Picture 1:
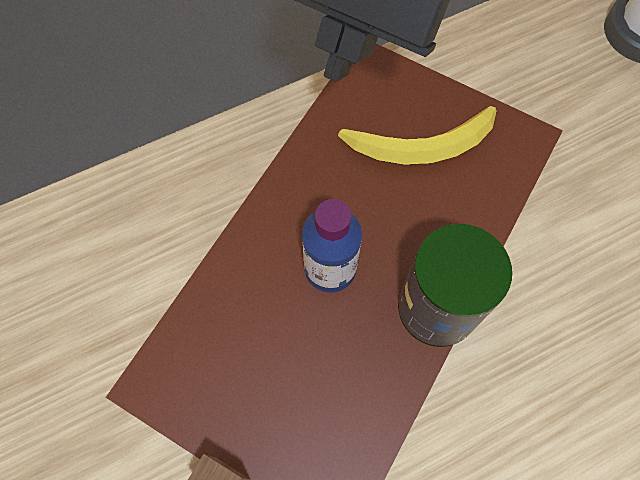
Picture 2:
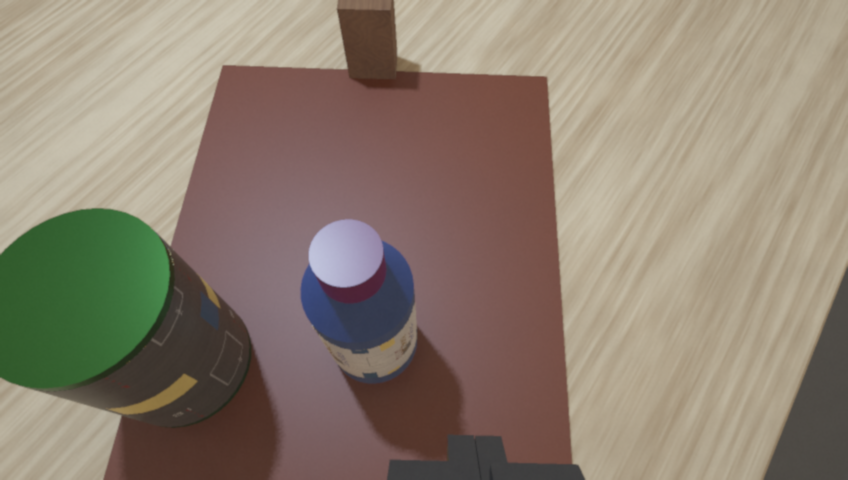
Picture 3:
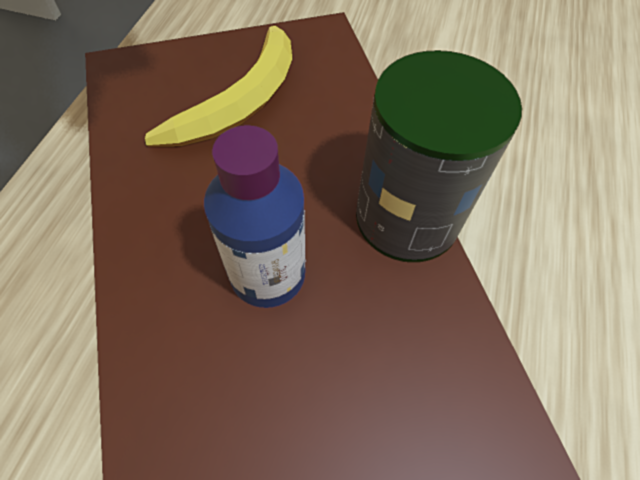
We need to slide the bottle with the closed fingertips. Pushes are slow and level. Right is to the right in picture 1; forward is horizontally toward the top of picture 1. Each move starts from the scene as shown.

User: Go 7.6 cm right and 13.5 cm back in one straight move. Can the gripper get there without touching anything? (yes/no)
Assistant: yes

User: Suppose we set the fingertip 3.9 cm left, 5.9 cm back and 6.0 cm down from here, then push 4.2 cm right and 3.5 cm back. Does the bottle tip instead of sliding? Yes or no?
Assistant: Yes

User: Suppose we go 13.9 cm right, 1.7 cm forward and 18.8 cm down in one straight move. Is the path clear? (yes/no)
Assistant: no
